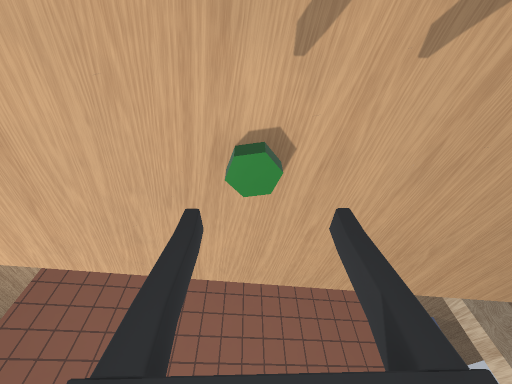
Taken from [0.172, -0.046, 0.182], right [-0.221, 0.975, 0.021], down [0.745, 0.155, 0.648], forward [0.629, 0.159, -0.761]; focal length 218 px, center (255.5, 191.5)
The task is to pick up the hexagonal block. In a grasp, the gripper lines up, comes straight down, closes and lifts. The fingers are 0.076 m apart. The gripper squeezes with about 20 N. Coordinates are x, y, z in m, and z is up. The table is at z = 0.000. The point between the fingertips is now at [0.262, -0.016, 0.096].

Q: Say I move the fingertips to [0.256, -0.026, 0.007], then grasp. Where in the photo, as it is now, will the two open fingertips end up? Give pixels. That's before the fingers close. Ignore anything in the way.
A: [207, 136] and [295, 136]

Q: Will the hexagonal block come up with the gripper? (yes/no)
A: no
